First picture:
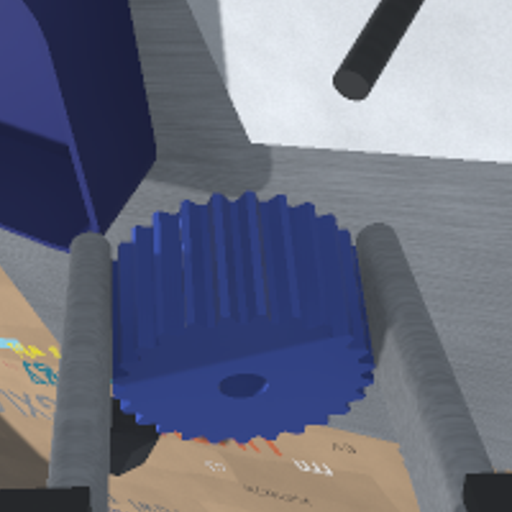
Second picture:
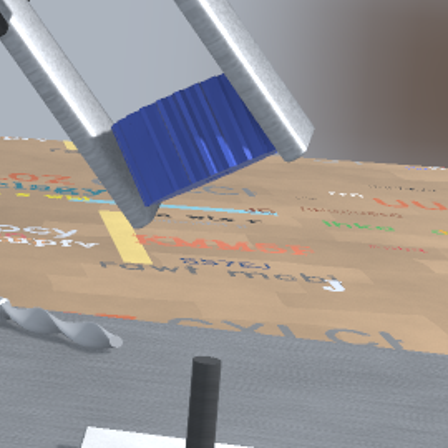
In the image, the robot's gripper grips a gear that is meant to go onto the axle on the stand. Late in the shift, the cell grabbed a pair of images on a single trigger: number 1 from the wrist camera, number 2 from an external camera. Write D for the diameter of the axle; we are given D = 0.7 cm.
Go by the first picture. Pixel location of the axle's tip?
[350, 85]

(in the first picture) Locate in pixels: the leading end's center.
[233, 269]

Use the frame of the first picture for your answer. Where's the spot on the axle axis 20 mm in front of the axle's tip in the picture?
[302, 165]

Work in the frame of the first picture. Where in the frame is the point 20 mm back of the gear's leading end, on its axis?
[242, 381]

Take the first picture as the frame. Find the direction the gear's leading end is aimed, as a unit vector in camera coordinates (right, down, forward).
[-0.03, -0.83, 0.55]

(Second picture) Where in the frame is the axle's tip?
[207, 360]

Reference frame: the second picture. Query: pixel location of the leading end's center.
[218, 175]

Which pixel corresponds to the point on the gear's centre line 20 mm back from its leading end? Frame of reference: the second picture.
[184, 99]

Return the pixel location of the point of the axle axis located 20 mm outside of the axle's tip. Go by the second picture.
[213, 278]

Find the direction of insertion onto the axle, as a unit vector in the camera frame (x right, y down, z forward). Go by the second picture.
[-0.07, 1.00, 0.05]

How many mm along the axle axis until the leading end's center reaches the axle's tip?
45.3 mm

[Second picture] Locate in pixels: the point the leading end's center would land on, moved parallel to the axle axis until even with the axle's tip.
[203, 362]

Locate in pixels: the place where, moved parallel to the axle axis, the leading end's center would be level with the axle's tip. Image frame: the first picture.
[351, 75]

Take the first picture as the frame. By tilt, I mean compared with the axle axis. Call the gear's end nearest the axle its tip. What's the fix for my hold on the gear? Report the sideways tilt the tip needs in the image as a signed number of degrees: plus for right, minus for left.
29°

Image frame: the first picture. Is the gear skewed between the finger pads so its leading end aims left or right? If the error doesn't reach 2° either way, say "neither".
neither

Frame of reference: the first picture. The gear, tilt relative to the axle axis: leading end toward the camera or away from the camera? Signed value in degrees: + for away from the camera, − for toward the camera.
+11

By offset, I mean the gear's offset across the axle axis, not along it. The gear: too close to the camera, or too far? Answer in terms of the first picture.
Too close

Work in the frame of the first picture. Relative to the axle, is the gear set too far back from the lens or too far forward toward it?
Too far forward toward the lens, 2.3 mm.

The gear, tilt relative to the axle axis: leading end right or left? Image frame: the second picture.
Right

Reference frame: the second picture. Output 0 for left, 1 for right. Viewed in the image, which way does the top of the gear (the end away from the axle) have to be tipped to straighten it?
1
